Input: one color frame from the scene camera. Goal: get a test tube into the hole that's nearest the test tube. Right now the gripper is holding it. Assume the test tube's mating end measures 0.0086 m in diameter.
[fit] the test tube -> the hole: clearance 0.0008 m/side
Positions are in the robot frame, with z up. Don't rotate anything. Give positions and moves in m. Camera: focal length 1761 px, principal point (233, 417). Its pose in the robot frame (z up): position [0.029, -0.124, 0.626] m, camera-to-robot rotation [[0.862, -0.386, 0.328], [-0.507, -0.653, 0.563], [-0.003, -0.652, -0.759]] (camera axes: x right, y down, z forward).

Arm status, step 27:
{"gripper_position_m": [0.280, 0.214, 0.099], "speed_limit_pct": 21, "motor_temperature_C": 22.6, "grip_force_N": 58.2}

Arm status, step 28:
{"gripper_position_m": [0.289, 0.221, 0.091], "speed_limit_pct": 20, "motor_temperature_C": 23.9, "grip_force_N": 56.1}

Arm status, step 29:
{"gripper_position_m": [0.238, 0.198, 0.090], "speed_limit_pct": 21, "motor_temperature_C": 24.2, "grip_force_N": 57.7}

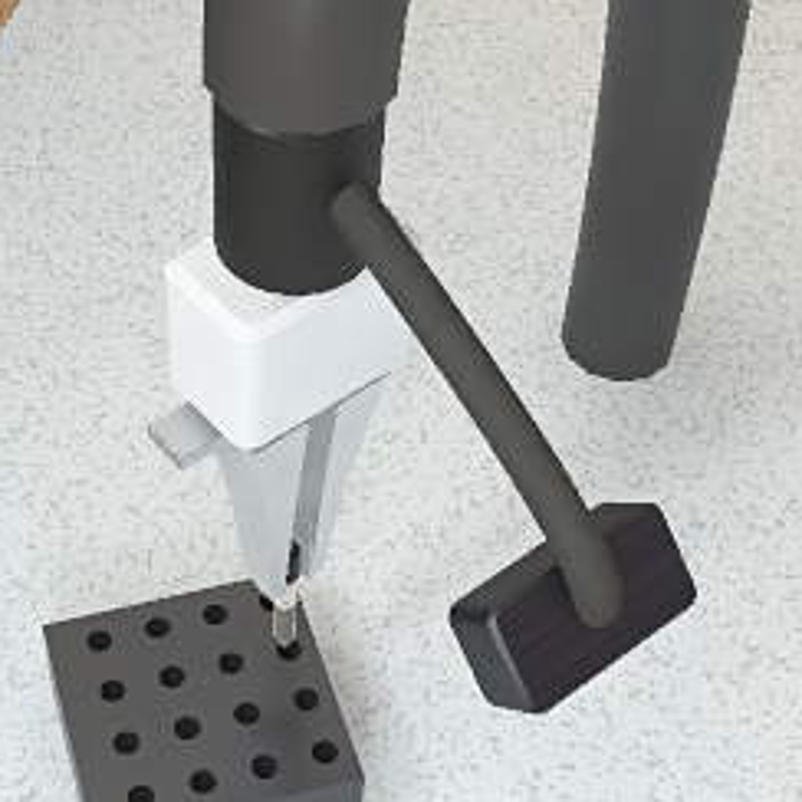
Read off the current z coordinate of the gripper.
0.090
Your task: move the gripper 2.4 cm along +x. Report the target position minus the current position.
[0.024, 0.000, 0.000]
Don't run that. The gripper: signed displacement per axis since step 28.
[-0.051, -0.023, -0.001]
